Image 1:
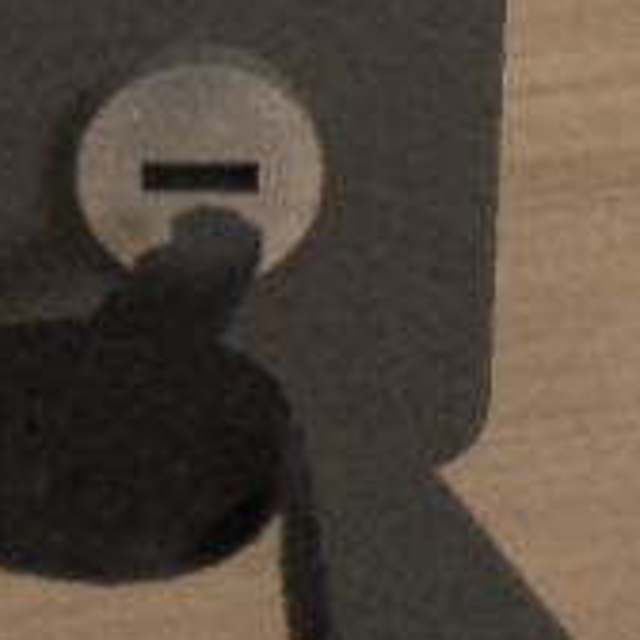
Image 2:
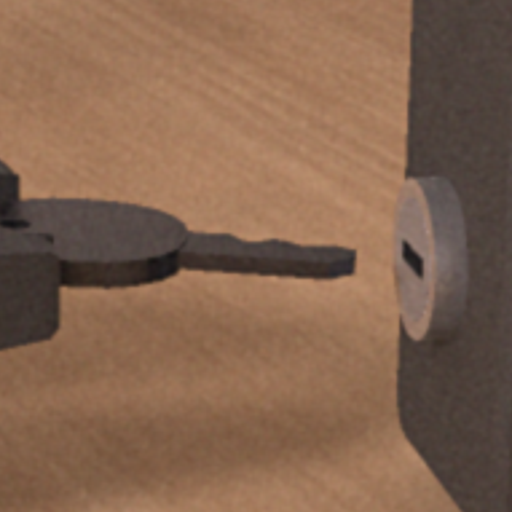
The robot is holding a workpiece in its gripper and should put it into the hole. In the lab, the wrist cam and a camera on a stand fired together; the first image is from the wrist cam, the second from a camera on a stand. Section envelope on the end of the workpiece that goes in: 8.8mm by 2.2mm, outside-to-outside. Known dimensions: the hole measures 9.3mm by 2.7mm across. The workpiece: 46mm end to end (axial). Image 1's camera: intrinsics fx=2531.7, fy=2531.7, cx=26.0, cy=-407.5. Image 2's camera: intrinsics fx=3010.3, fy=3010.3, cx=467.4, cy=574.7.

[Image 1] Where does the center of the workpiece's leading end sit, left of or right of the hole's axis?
Right
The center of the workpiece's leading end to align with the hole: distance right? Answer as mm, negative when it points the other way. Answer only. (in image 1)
-0.9
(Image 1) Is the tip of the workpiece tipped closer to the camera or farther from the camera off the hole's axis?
Farther
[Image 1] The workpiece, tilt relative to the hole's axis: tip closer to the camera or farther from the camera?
Farther
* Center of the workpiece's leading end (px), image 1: [215, 219]
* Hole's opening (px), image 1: [199, 177]
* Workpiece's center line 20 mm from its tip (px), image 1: [144, 345]
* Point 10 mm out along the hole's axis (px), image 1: [205, 238]
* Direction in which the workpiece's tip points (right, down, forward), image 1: [0.31, -0.20, 0.93]
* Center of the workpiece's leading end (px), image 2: [356, 262]
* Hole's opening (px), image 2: [413, 259]
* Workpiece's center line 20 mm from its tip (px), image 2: [187, 249]
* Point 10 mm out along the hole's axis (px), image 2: [331, 262]
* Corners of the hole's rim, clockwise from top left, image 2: [403, 237], [424, 260], [423, 282], [402, 258]
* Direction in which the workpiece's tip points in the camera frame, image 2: [1.00, 0.07, 0.02]
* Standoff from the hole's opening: 7.3 mm
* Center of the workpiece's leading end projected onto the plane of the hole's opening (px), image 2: [415, 259]
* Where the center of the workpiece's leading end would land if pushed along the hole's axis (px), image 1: [210, 174]
